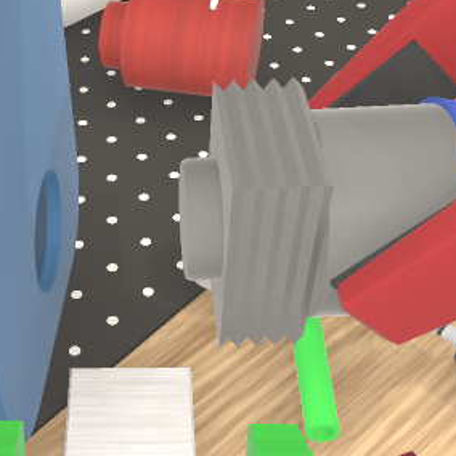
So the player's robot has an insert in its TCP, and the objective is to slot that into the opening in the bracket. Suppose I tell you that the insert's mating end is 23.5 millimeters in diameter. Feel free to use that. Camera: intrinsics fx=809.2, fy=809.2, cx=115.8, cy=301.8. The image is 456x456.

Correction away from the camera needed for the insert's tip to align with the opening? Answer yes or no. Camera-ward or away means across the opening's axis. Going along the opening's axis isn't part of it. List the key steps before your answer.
Tip at [183, 220], opening at [49, 231]
Gap along the axis ≈ 27.1 mm
Pushed straight in, it lands at [45, 213]
Its miss has a component of 4.9 px towards the camera
Scale that way ≈ 1.05 px/mm
Offset = 4.9 / 1.05 = 4.7 mm
Answer: yes

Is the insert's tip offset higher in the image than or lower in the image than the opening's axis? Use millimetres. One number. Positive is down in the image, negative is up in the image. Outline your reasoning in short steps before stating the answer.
Tip at [183, 220], opening at [49, 231]
Gap along the axis ≈ 27.1 mm
Pushed straight in, it lands at [45, 213]
Its miss has a component of 18.0 px up in the image
Scale that way ≈ 5.05 px/mm
Offset = 18.0 / 5.05 = 3.6 mm
Answer: -3.6

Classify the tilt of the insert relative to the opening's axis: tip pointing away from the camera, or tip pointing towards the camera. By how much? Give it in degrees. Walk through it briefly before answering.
Tip at [183, 220]
30 mm back along its center line: [340, 213]
If it were straight, that would be at [343, 228]
The difference has a component of 2.7 px away from the camera
At about 0.81 px/mm, that's 2.7 / 0.81 = 3.3 mm
Its tail end leans asin(3.3 / 30) = 6° that way, so its tip points towards the camera
Answer: towards, 6 deg

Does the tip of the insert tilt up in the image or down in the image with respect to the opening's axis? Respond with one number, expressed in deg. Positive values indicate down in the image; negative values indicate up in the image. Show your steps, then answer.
Tip at [183, 220]
30 mm back along its center line: [340, 213]
If it were straight, that would be at [343, 228]
The difference has a component of 15.9 px up in the image
At about 5.32 px/mm, that's 15.9 / 5.32 = 3.0 mm
Its tail end leans asin(3.0 / 30) = 6° that way, so its tip points down in the image
Answer: 6

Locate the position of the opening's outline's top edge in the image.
[52, 167]

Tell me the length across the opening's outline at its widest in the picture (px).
128 px

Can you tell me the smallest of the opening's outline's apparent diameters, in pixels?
26 px

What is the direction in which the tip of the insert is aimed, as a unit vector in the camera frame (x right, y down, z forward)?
[-1.00, 0.05, 0.02]

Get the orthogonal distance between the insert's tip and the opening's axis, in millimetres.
5.9 mm
